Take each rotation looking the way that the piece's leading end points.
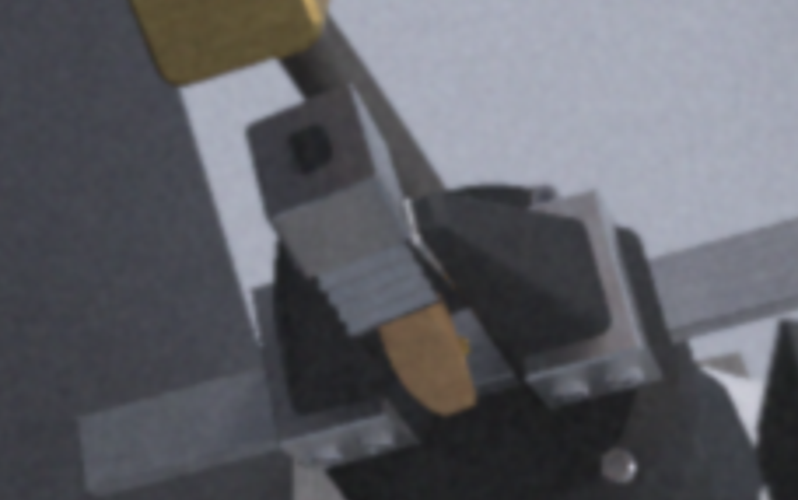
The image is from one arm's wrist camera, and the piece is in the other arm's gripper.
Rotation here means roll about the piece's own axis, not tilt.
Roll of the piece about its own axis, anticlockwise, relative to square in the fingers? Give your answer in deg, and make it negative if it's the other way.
-6.8
